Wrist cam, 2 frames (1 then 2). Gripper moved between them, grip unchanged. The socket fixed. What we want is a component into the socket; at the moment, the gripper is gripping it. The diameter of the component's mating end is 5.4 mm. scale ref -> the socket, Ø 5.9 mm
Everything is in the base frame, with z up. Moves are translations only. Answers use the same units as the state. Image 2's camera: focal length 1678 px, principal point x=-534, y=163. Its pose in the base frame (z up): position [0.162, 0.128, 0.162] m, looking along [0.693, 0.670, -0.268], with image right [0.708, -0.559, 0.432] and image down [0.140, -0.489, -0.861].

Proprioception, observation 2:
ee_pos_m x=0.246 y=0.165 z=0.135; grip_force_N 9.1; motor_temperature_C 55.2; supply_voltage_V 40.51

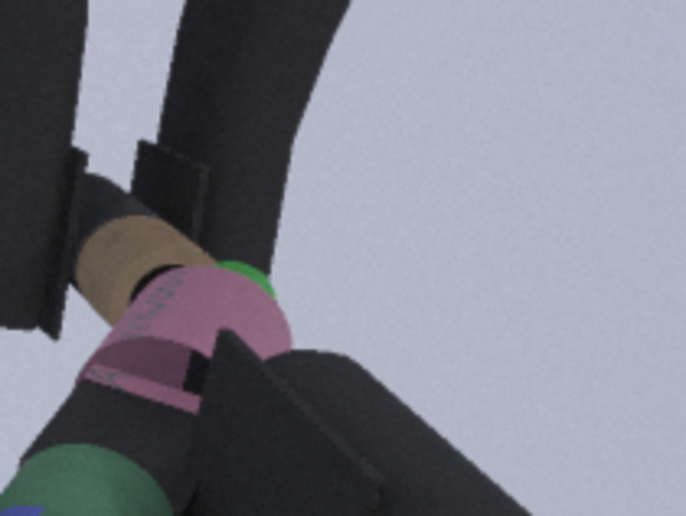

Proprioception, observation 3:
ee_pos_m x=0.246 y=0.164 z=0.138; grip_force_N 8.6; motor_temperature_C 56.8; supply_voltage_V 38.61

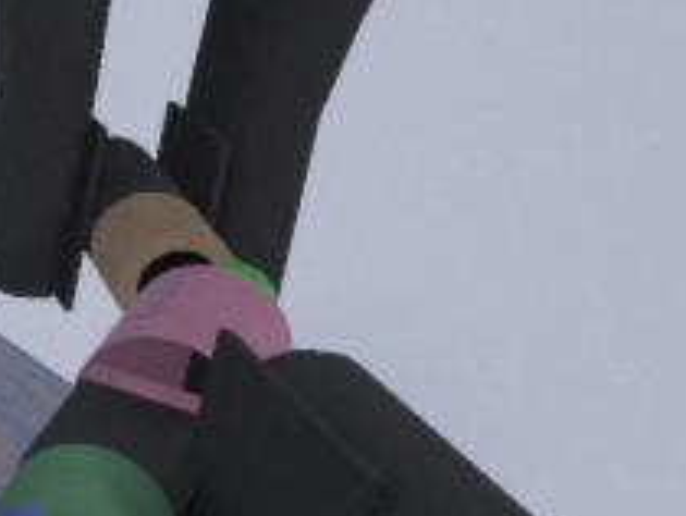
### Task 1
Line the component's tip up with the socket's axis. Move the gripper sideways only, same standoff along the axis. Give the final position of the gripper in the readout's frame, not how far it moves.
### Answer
x=0.247 y=0.163 z=0.134

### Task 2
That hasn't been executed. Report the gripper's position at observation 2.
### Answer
x=0.246 y=0.165 z=0.135

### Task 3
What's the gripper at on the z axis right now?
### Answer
0.138

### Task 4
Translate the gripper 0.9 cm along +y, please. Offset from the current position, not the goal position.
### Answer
x=0.000 y=0.009 z=0.000
